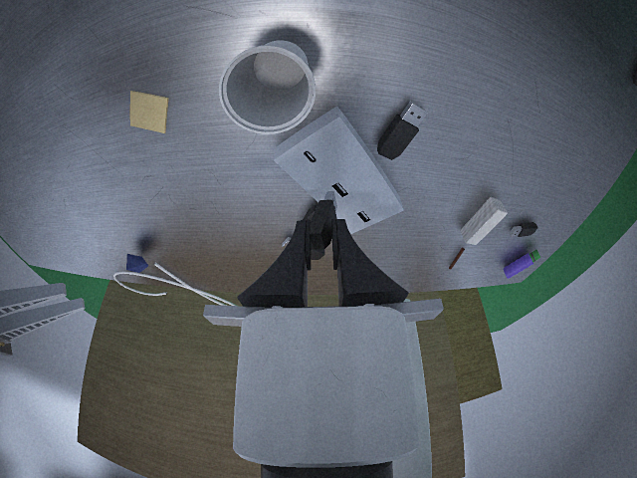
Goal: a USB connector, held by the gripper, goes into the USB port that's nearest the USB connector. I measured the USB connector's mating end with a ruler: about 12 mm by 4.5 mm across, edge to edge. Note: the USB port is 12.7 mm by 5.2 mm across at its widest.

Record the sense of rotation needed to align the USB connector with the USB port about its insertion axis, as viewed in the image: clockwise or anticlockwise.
anticlockwise

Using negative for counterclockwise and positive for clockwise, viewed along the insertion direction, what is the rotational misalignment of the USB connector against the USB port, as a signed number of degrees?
+21°

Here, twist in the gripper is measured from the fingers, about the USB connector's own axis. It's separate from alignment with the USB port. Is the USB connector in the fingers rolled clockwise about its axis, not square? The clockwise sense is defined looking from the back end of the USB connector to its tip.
No

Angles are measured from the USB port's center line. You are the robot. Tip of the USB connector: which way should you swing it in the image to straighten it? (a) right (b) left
b

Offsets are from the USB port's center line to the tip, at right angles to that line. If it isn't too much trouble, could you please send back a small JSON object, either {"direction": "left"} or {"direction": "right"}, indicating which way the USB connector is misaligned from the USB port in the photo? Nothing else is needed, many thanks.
{"direction": "left"}

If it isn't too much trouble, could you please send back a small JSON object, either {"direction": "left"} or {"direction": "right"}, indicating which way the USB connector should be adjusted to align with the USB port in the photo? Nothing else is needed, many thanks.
{"direction": "right"}

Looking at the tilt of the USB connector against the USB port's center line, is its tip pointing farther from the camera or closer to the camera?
Farther

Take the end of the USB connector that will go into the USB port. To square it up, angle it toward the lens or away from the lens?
Toward the lens

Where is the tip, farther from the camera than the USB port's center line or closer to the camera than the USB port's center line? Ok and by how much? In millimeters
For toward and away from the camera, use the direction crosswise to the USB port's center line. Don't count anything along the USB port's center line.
Closer, 0.9 mm
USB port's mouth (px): [340, 190]
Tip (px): [332, 199]
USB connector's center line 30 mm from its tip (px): [321, 229]
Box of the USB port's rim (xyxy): [331, 182, 348, 197]
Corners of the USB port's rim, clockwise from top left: [331, 185], [338, 182], [348, 194], [342, 197]
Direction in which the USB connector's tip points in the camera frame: [0.23, -0.65, 0.72]
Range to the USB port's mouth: 16.2 cm
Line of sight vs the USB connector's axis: 35°
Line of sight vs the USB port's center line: 42°
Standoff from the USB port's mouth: 8.9 mm
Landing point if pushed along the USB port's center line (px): [331, 189]
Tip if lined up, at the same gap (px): [341, 199]
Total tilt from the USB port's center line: 18°
